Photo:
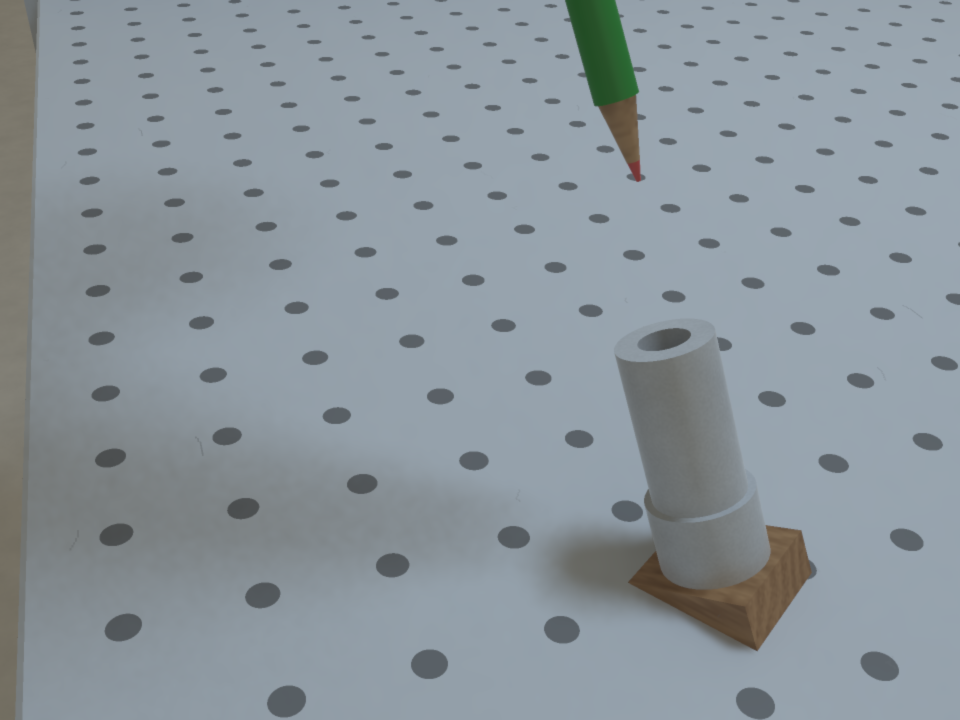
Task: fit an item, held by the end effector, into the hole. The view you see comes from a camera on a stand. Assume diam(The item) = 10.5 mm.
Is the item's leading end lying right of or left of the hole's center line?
Right
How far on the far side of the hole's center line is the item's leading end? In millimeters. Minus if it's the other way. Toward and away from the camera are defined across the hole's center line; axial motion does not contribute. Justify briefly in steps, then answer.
Leading end at (638, 181), hole at (663, 339)
Gap along the axis ≈ 36.5 mm
Pushed straight in, it lands at (671, 323)
Its miss has a component of 13.5 px away from the camera
Scale that way ≈ 1.51 px/mm
Offset = 13.5 / 1.51 = 8.9 mm
So: 8.9
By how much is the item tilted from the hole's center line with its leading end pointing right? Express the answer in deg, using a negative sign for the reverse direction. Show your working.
Leading end at (638, 181)
30 mm back along its center line: (604, 53)
If it were straight, that would be at (609, 52)
The difference has a component of 5.0 px left
At about 4.56 px/mm, that's 5.0 / 4.56 = 1.1 mm
Its tail end leans asin(1.1 / 30) = 2° that way, so its leading end points right
So: 2
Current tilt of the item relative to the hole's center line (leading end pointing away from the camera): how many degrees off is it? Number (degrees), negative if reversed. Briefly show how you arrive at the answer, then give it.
If it were straight, the item would be seen about 77° from end-on
It's seen about 77° from end-on
Its tail end leans 77 - 77 = 0°
So: 0
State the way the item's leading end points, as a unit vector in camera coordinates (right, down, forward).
[0.31, 0.89, 0.34]
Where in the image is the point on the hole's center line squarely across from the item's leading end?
(629, 192)
